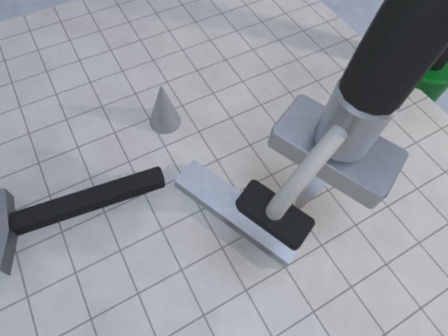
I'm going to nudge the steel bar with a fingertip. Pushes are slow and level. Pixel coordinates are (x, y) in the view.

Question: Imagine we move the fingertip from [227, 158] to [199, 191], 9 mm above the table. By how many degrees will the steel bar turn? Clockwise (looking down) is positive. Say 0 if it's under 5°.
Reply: -18
